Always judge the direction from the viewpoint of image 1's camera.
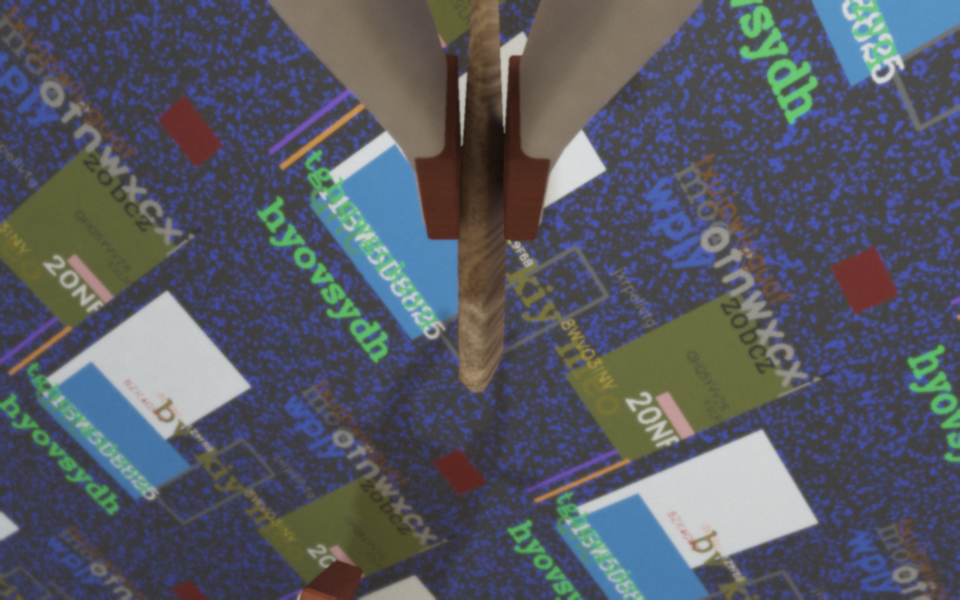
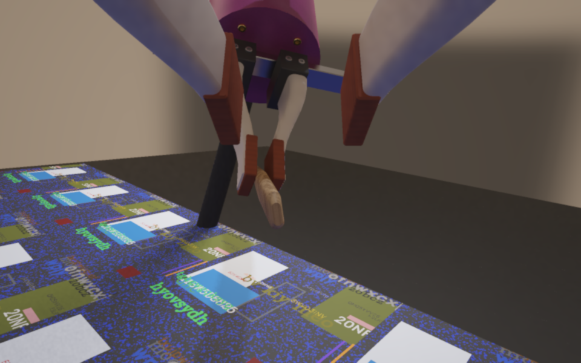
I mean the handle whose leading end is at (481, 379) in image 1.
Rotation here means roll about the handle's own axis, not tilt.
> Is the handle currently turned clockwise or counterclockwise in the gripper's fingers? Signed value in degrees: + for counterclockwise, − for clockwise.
-19
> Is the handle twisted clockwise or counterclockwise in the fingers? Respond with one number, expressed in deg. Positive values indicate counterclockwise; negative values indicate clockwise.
-19
